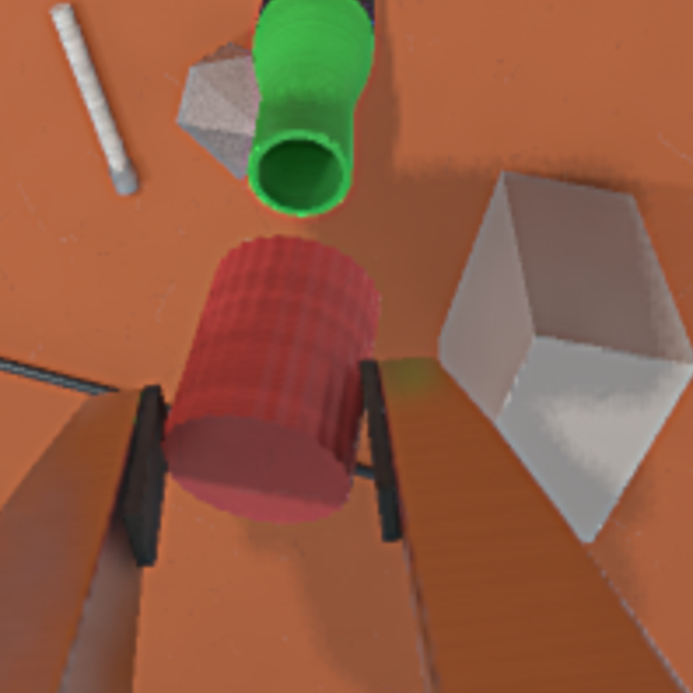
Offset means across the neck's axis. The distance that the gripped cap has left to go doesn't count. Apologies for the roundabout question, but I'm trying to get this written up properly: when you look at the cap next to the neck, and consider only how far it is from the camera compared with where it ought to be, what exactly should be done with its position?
Move it farther from the camera
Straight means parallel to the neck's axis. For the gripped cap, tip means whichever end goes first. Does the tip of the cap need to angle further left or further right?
Further left
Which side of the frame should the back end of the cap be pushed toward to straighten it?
Right
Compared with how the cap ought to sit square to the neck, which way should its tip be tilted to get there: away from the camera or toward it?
Away from the camera
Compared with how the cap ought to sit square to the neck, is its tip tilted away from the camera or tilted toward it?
Toward it
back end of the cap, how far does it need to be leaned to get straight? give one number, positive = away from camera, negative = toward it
-9°
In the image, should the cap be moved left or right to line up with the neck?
Left
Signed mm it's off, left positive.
-1 mm
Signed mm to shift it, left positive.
1 mm
